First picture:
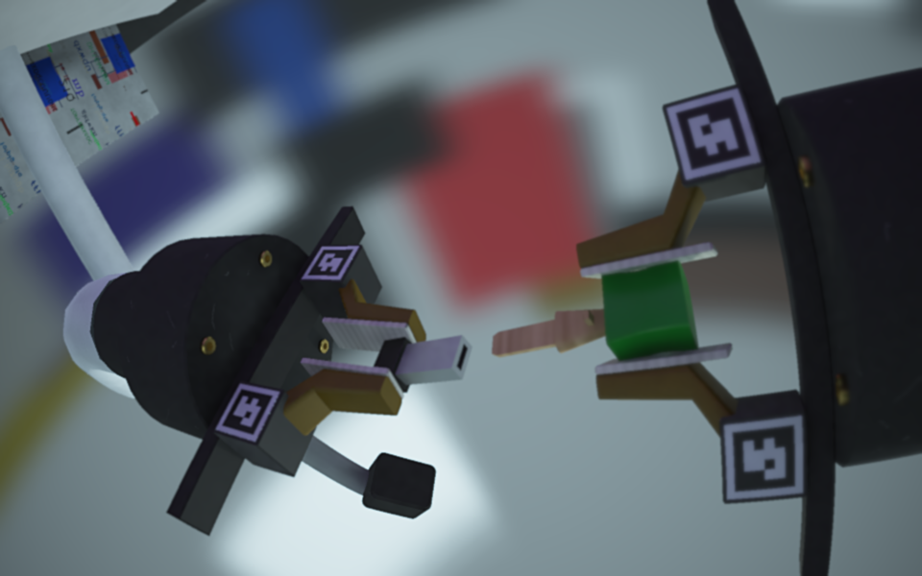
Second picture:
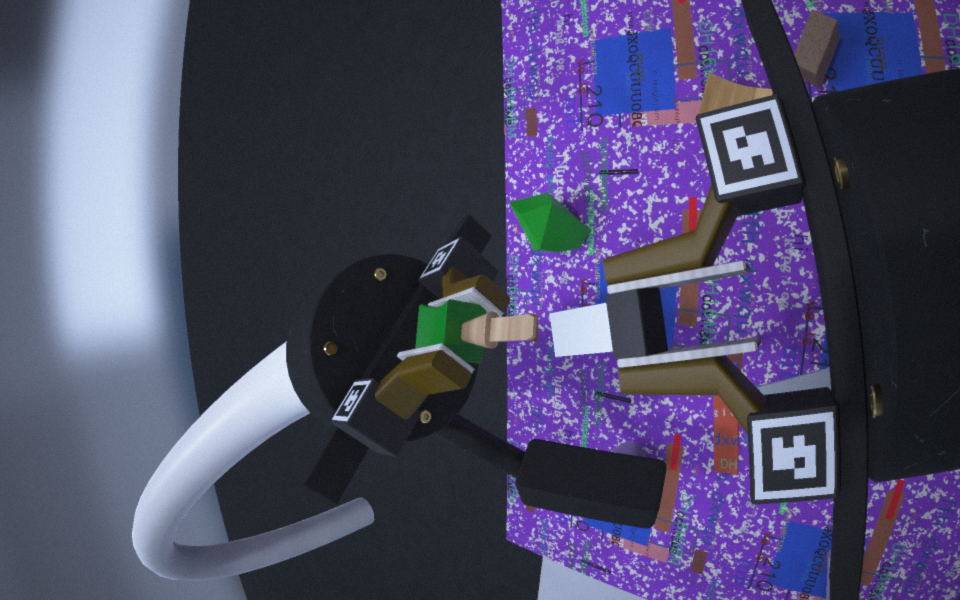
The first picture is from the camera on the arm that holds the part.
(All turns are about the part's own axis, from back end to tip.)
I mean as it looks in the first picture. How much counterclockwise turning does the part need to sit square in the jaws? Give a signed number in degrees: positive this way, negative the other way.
29
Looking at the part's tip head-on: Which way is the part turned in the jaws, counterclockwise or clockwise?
counterclockwise
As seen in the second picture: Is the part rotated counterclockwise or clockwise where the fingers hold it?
counterclockwise
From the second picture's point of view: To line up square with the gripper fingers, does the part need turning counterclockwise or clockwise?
clockwise
